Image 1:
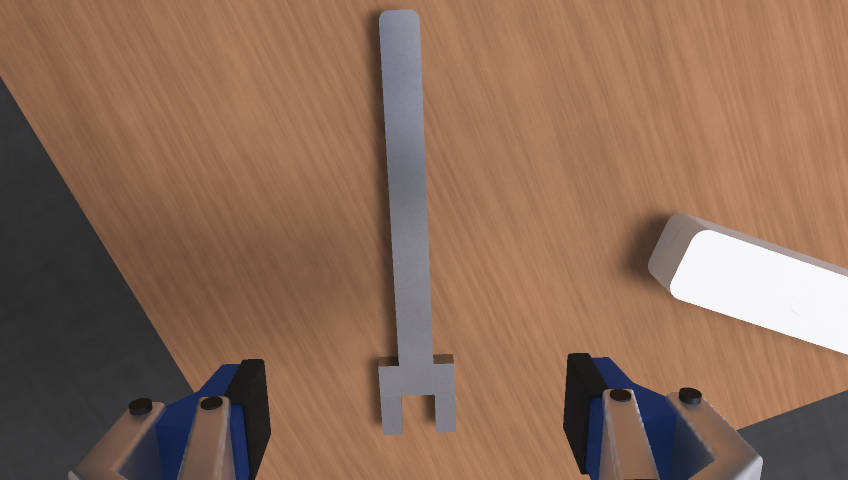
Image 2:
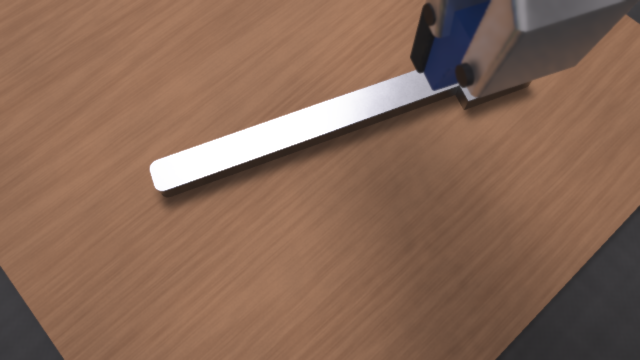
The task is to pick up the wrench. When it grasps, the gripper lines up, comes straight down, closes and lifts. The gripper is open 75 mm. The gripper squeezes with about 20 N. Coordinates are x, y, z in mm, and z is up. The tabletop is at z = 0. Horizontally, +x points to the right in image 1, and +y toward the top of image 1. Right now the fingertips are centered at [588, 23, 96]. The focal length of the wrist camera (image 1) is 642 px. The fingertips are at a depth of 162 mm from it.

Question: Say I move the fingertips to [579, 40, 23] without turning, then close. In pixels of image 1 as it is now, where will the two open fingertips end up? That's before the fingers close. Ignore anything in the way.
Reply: [282, 244] and [495, 240]

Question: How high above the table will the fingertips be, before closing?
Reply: 23 mm

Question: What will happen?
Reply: The fingers miss it, and close on air.

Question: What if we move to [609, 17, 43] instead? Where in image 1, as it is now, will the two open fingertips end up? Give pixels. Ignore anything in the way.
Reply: [367, 325] and [591, 321]

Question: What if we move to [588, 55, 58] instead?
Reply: [287, 230] and [543, 226]

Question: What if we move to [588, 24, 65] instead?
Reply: [289, 337] and [541, 333]
